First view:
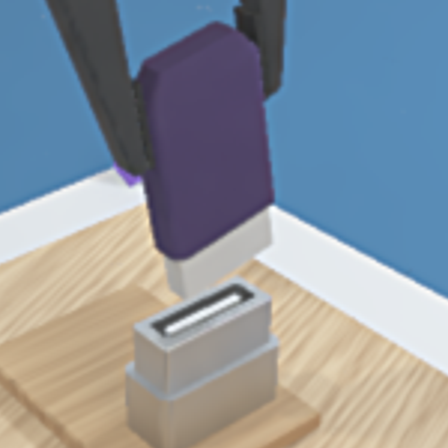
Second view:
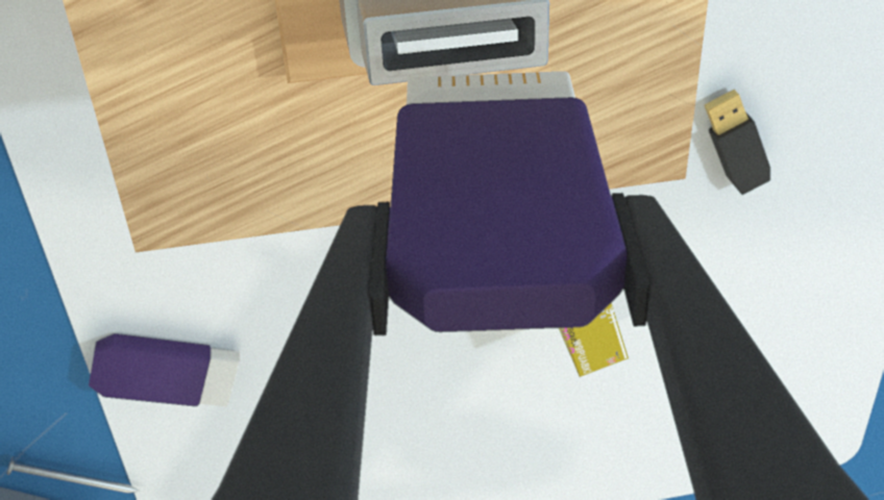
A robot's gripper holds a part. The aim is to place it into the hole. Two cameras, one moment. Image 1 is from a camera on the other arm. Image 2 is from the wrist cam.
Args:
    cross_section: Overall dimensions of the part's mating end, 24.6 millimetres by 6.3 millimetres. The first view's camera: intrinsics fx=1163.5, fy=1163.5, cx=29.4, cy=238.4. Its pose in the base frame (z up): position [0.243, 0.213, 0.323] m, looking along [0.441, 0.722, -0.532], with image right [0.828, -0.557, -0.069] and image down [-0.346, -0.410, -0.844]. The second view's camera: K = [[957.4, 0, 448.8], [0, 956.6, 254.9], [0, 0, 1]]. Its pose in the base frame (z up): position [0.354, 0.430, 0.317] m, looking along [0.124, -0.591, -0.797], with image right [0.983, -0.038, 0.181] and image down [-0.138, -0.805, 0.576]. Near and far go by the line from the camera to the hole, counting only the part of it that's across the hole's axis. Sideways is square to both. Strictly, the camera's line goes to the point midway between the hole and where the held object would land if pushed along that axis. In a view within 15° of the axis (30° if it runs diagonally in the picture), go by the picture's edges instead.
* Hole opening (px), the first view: [203, 310]
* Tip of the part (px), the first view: [221, 266]
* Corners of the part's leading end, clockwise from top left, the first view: [167, 289], [255, 231], [275, 243], [186, 302]
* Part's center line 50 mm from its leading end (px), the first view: [190, 57]
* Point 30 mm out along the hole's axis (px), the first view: [205, 189]
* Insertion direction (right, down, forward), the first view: [0.07, 0.84, 0.53]
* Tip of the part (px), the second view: [488, 92]
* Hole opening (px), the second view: [459, 43]
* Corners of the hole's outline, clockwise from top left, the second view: [379, 32], [535, 15], [534, 54], [383, 71]
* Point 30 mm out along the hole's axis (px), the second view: [501, 131]
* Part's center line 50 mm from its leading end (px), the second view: [508, 294]
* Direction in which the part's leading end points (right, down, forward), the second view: [-0.01, -0.59, 0.81]
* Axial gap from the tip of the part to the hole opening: 12 mm
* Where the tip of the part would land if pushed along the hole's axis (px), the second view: [472, 59]
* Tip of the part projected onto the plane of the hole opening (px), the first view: [220, 313]
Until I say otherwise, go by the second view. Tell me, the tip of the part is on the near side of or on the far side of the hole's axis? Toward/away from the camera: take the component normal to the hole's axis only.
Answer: Far side
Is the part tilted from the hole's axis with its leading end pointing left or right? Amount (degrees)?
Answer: Right, 9.0°
